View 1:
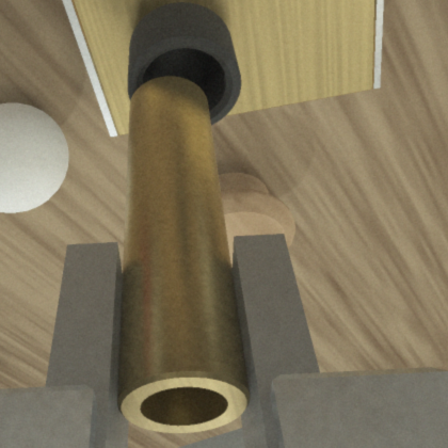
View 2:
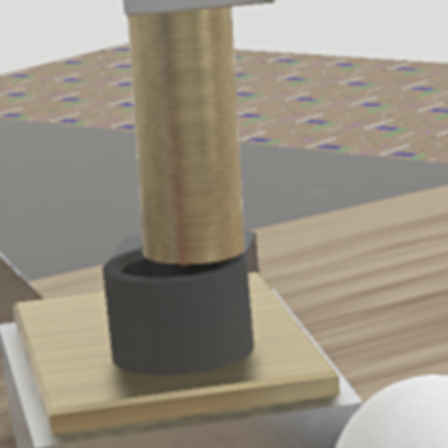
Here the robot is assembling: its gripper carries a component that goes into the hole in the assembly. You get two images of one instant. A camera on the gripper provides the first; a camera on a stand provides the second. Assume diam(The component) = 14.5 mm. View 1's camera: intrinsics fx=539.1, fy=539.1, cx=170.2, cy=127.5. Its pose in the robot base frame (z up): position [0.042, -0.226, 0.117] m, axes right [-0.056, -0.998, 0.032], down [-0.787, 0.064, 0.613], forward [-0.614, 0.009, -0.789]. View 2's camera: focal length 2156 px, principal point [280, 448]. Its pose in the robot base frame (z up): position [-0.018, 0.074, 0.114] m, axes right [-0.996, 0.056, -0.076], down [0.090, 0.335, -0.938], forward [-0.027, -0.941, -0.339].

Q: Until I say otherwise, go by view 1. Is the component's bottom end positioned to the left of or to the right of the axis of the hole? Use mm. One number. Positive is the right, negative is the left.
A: -3.1
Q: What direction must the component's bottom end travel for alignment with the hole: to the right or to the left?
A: Right
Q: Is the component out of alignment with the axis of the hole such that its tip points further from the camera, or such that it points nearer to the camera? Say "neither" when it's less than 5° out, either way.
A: neither
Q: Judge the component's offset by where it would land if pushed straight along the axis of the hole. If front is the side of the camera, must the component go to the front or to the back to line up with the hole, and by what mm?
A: To the front, 2.9 mm.
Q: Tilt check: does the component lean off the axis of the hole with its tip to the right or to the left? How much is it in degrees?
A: 0°
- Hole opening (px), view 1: [184, 88]
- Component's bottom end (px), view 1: [168, 108]
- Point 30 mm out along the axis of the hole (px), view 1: [195, 207]
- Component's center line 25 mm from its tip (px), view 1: [174, 211]
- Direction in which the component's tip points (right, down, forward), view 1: [-0.03, -0.64, 0.77]
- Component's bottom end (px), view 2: [193, 250]
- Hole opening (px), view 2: [174, 260]
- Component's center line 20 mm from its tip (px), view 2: [185, 111]
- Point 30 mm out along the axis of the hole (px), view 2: [154, 52]
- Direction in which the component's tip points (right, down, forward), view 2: [0.04, 0.94, 0.34]
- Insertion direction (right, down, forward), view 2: [0.08, 0.94, 0.34]
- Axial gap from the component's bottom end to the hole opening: 2.0 mm
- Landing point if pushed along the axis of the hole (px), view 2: [195, 263]
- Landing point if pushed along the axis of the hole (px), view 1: [168, 102]
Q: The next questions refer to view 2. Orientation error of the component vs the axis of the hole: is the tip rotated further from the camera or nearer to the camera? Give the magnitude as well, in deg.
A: 0°
